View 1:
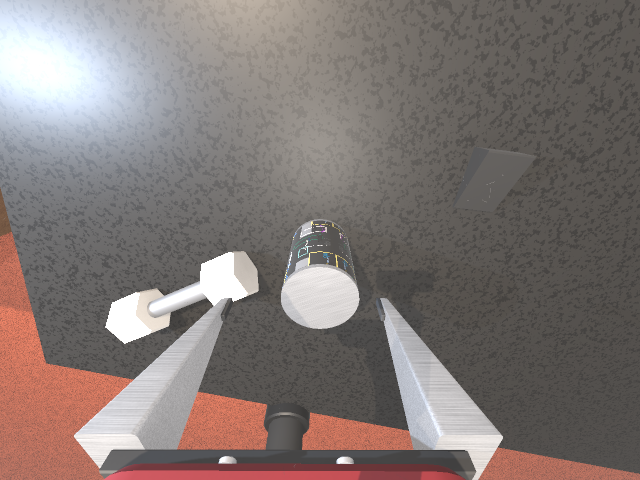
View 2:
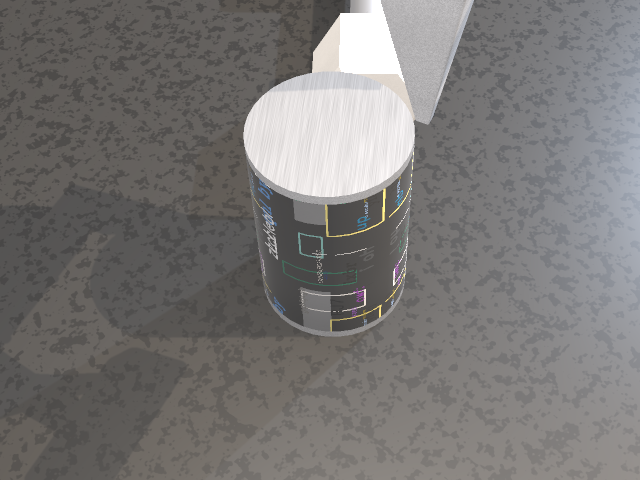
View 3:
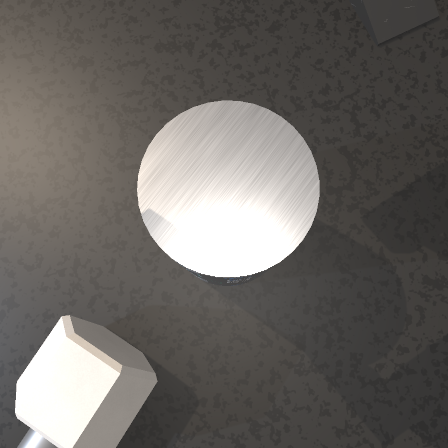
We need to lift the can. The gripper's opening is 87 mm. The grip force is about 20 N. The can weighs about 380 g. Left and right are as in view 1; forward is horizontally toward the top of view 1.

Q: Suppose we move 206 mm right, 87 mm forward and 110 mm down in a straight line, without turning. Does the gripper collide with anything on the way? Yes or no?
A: No
